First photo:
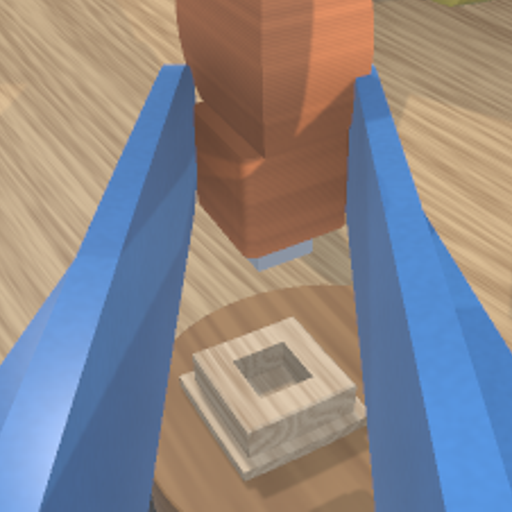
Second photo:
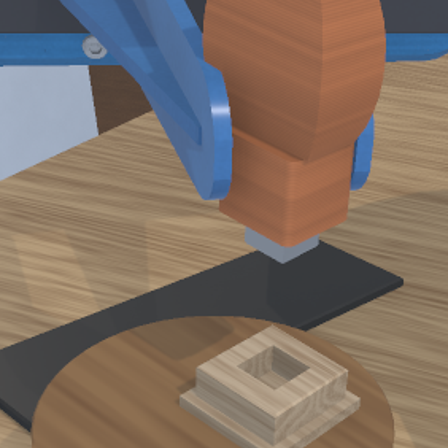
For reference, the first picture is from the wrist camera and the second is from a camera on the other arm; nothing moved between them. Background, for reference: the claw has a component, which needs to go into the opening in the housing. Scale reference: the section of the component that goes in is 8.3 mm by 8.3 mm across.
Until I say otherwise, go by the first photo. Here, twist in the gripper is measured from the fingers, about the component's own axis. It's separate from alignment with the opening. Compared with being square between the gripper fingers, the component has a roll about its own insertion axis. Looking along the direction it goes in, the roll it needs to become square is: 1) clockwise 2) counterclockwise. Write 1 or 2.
1
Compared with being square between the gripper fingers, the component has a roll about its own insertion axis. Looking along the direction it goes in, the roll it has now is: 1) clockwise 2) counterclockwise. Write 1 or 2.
2
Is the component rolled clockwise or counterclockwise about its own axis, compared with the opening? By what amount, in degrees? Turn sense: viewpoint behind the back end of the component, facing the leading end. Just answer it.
0 degrees
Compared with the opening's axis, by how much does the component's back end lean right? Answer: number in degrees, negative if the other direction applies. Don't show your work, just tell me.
0
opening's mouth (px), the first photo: (272, 369)
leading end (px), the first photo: (270, 246)
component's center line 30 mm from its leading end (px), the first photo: (267, 43)
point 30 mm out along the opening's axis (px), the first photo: (269, 218)
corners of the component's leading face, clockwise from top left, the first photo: (231, 239), (281, 223), (310, 252), (258, 271)
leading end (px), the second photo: (281, 245)
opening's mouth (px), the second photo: (273, 367)
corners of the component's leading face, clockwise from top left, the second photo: (246, 243), (280, 227), (316, 246), (282, 263)
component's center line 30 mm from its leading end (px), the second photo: (292, 69)
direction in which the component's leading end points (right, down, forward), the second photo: [-0.16, 0.80, 0.58]
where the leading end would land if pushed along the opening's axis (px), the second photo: (273, 366)
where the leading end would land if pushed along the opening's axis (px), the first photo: (272, 369)
